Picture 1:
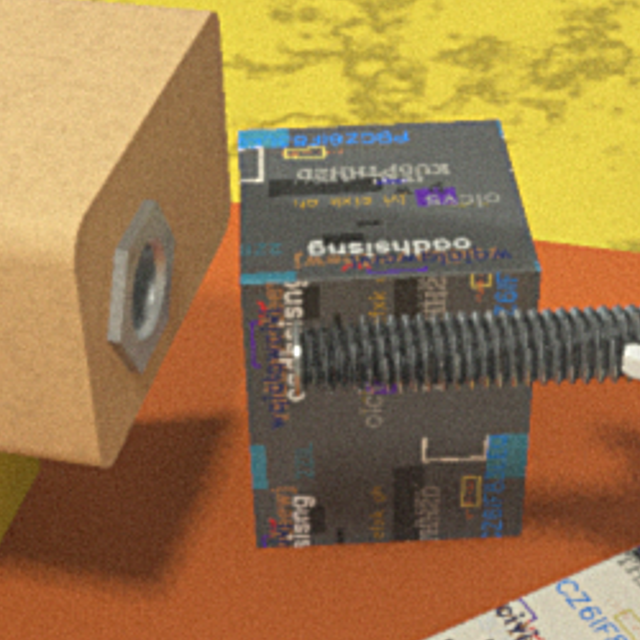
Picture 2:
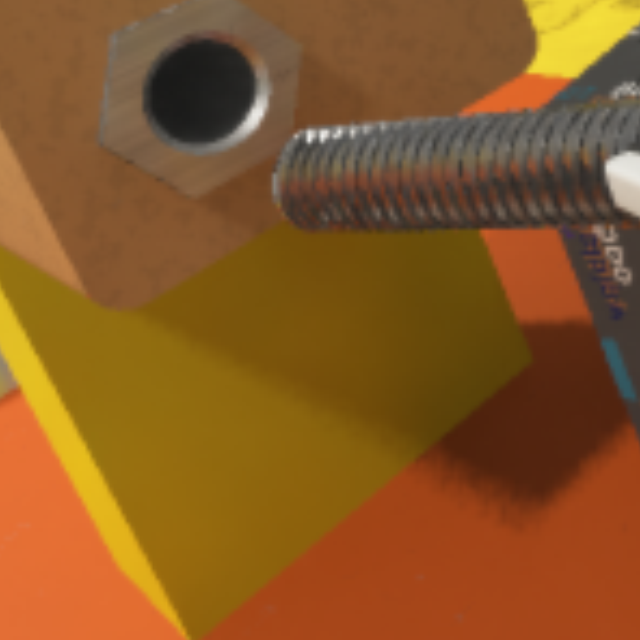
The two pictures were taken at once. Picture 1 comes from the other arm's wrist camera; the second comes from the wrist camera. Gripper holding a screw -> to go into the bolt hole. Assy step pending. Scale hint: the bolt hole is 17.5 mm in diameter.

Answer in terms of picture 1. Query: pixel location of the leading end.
(293, 357)
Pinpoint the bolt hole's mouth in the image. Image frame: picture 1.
(149, 288)
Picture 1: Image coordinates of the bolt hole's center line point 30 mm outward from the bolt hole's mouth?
(296, 306)
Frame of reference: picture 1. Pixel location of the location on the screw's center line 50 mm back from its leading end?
(544, 346)
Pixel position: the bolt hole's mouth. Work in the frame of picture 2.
(208, 92)
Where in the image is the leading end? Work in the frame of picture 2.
(314, 179)
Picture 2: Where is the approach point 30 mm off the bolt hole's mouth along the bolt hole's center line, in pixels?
(286, 104)
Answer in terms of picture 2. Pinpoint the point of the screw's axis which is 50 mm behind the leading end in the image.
(574, 166)
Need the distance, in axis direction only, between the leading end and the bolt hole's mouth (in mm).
29 mm
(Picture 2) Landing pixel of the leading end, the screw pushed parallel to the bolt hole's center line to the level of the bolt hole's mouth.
(236, 159)
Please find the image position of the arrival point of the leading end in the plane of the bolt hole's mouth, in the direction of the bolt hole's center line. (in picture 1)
(153, 339)
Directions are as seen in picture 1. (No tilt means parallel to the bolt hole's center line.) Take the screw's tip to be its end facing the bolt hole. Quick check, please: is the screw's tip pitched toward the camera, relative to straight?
Yes
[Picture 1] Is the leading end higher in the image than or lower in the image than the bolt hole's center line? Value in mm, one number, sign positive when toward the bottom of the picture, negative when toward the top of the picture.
10
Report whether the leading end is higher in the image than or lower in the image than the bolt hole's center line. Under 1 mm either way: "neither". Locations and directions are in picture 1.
lower
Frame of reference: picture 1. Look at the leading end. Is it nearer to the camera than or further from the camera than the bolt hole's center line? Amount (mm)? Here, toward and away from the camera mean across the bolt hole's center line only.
further, 8 mm
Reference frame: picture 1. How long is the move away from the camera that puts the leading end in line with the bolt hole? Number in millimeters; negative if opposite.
-8
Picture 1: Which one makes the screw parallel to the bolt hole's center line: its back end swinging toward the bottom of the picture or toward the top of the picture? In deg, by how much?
down, 10°
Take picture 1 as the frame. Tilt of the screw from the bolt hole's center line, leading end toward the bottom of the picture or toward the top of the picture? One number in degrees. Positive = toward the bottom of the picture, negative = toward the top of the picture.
10
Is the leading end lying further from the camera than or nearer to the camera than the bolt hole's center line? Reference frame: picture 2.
further
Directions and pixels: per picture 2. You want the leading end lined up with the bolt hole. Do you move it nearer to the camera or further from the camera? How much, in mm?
nearer, 8 mm
